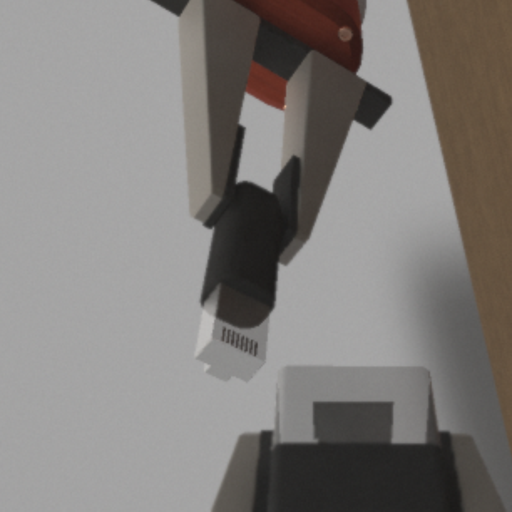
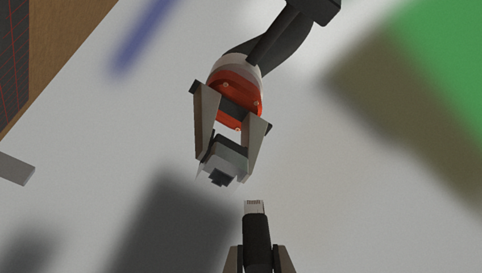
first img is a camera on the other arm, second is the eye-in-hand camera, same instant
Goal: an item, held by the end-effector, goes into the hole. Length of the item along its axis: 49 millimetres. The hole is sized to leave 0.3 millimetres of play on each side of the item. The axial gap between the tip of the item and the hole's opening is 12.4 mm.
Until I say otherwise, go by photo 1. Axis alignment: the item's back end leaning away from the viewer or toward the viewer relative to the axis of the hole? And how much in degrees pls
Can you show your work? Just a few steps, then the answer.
Leading end at (229, 361)
30 mm back along its center line: (244, 255)
If it were straight, that would be at (243, 263)
The difference has a component of 8.3 px toward the viewer
At about 3.74 px/mm, that's 8.3 / 3.74 = 2.2 mm
Its back end leans asin(2.2 / 30) = 4° that way, so its leading end points away from the viewer
Answer: 4° toward
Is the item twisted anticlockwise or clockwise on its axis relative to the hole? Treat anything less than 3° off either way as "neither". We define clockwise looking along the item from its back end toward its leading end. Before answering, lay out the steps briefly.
Across its leading end, its midline runs from (202, 348) to (256, 373)
Matched to the hole, that would run from (198, 360) to (260, 361)
So it's rolled about 34° anticlockwise
Answer: Anticlockwise
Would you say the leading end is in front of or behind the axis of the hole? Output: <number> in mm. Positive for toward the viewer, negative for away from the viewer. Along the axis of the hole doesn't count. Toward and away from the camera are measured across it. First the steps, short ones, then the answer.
Photo 1: leading end at (229, 361), hole at (353, 420)
Photo 2: leading end at (253, 204), hole at (221, 177)
Let g be the gap along the axis, d the offset away from photo 1's camera, and s the offset to the right in photo 1
s ≈ -22.8 mm
In photo 1 it looks 11.0 mm out along the axis: 0.73 g - 0.68 d - 0.07 s = 11.0
In photo 2 it looks 13.3 mm out along the axis: 0.59 g + 0.75 d - 0.28 s = 13.3
Solving: g = 12.4 mm, d = -0.5 mm
Answer: 0.5
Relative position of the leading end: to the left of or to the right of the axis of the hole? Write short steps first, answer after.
Leading end at (229, 361), hole at (353, 420)
Gap along the axis ≈ 12.4 mm
Pushed straight in, it lands at (222, 412)
Its miss has a component of 131.1 px to the left
Scale that way ≈ 5.75 px/mm
Offset = 131.1 / 5.75 = 22.8 mm
Answer: Left
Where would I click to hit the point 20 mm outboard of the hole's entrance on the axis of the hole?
(350, 341)
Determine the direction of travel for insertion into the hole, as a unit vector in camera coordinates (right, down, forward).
[-0.01, 0.44, -0.90]
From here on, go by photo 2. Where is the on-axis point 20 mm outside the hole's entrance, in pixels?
(218, 198)
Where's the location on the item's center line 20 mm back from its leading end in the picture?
(255, 227)
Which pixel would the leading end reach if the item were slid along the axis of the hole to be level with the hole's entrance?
(253, 191)
